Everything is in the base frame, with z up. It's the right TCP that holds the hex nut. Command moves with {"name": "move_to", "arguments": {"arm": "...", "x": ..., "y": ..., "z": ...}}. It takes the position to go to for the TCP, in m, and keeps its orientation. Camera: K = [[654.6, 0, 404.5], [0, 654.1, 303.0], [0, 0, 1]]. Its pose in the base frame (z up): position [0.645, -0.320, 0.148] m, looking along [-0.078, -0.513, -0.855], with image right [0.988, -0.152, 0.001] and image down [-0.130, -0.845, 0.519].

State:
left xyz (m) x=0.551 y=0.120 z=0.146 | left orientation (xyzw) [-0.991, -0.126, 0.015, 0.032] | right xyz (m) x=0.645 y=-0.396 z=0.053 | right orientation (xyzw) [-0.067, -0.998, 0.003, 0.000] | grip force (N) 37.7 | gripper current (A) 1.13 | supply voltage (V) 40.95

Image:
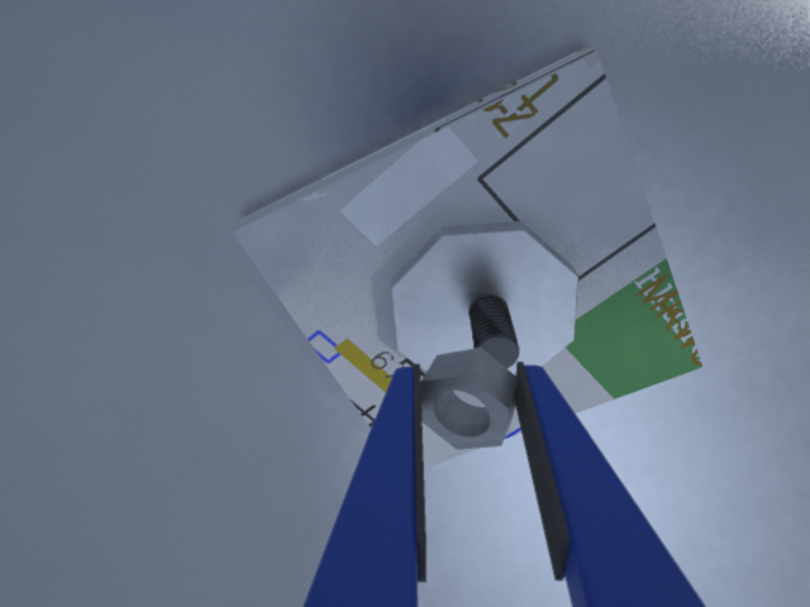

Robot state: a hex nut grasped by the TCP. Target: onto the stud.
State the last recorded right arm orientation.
[-0.067, -0.998, 0.003, 0.000]
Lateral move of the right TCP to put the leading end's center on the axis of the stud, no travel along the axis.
{"name": "move_to", "arguments": {"arm": "right", "x": 0.651, "y": -0.404, "z": 0.053}}
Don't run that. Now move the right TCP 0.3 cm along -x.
{"name": "move_to", "arguments": {"arm": "right", "x": 0.642, "y": -0.396, "z": 0.053}}
